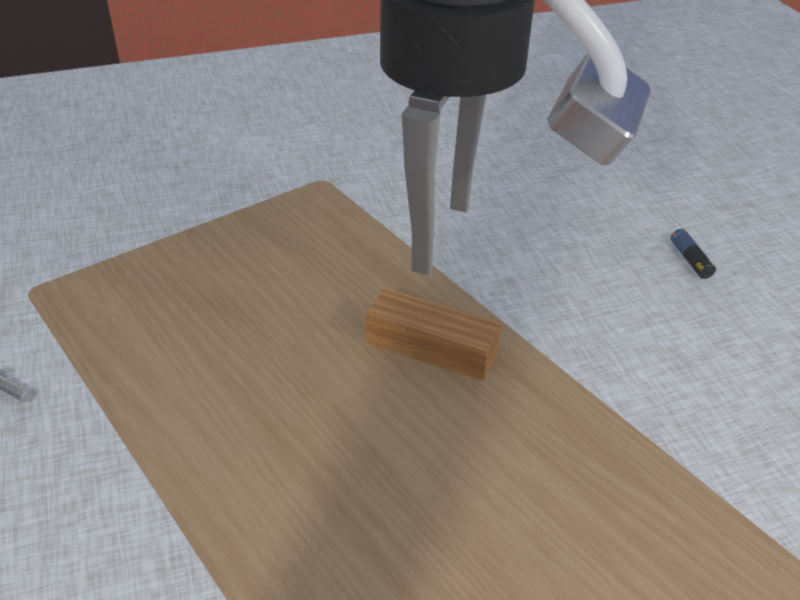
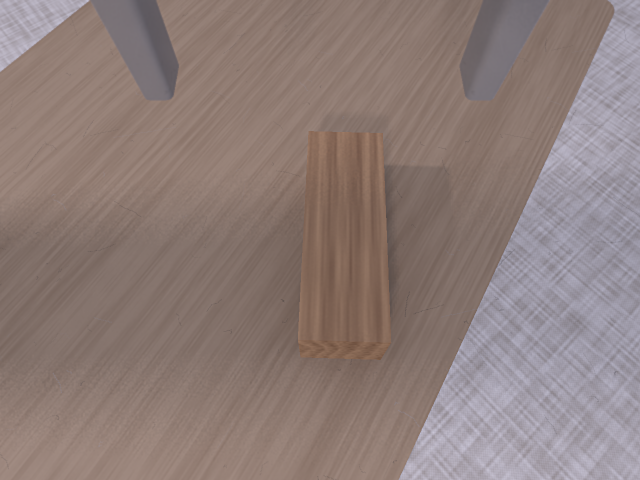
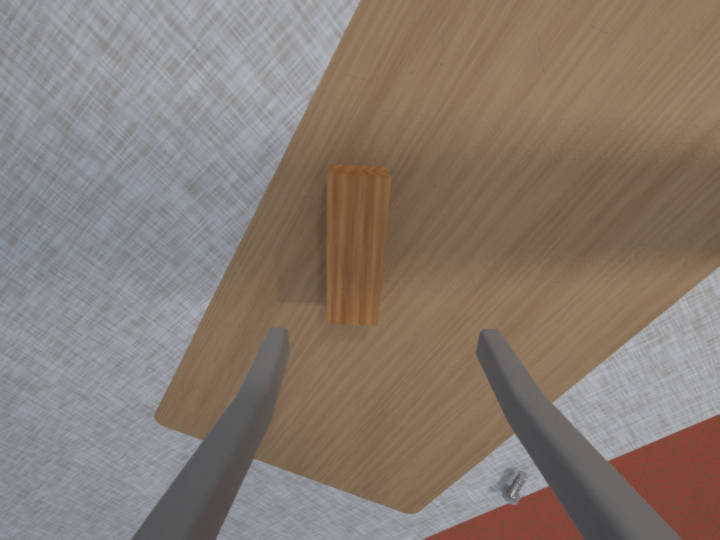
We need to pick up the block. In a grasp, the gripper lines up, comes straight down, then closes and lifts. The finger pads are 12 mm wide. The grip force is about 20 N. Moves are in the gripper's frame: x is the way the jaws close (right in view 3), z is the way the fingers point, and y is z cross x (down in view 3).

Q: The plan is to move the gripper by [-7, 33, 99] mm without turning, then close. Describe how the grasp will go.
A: It's held firmly, and lifts cleanly.

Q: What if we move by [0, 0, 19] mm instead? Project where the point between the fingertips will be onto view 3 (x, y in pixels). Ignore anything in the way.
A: [380, 311]

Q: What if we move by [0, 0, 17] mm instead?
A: [380, 313]
